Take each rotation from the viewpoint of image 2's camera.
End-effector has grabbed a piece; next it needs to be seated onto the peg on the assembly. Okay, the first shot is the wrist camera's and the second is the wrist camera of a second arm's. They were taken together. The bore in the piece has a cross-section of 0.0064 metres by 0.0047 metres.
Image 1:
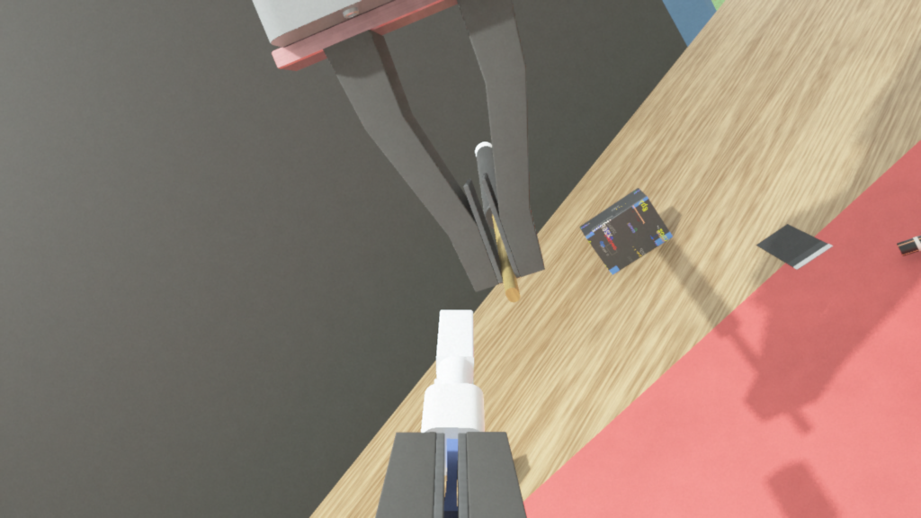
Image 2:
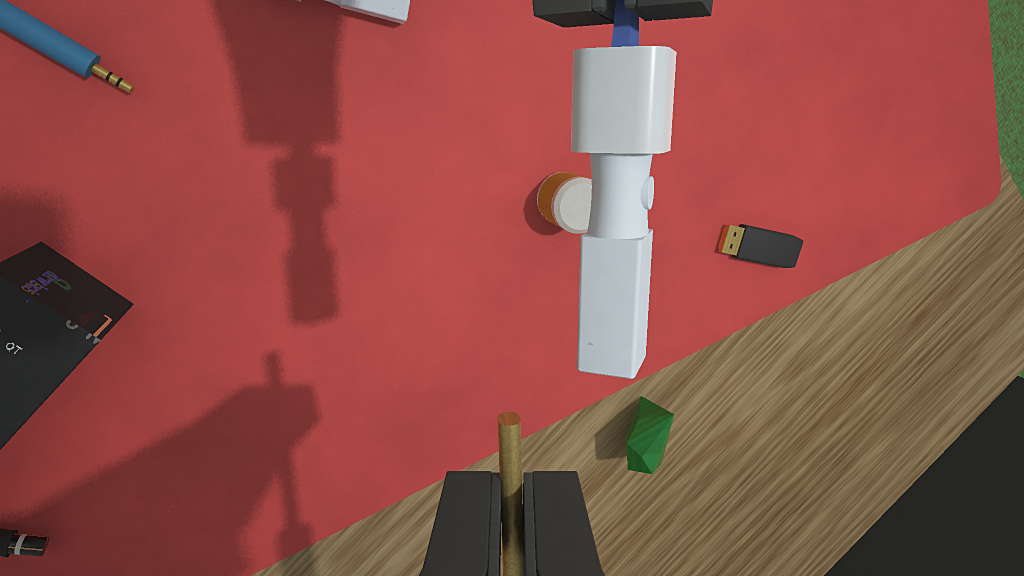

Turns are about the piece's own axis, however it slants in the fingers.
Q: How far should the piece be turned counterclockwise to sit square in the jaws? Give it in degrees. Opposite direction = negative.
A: 0
